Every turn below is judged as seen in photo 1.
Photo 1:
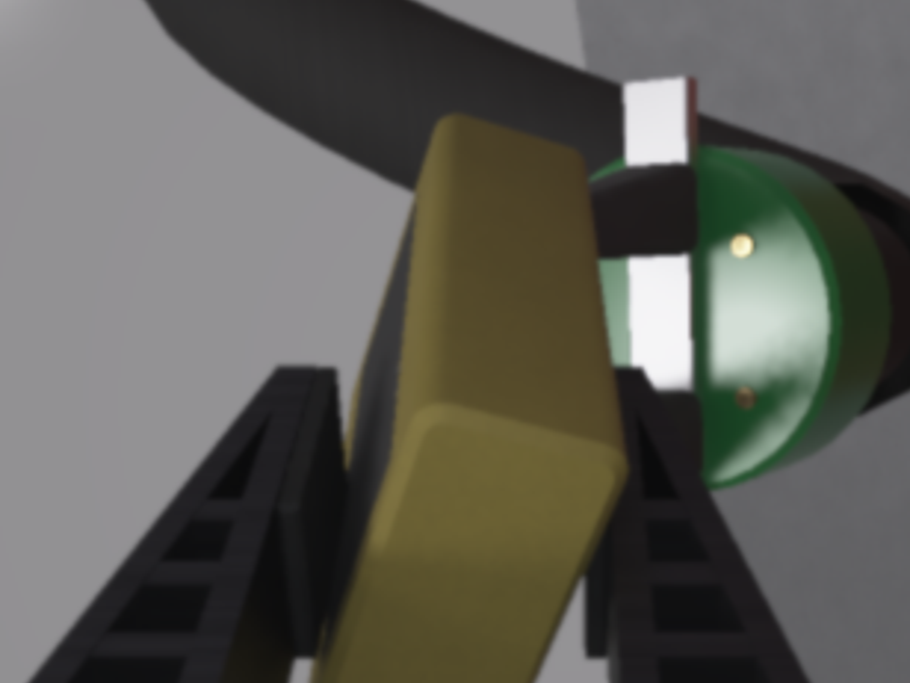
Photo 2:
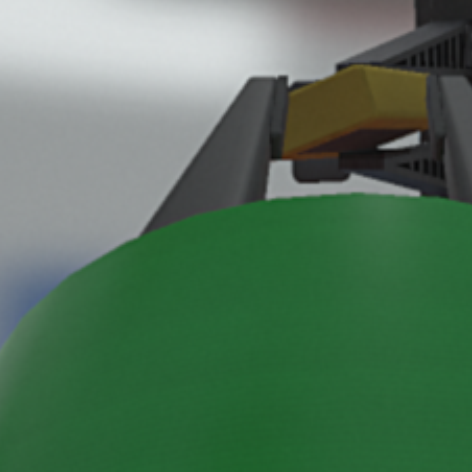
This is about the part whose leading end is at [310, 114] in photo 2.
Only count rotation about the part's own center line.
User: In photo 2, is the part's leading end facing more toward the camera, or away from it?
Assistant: Toward
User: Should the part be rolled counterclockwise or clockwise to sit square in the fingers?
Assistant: Counterclockwise
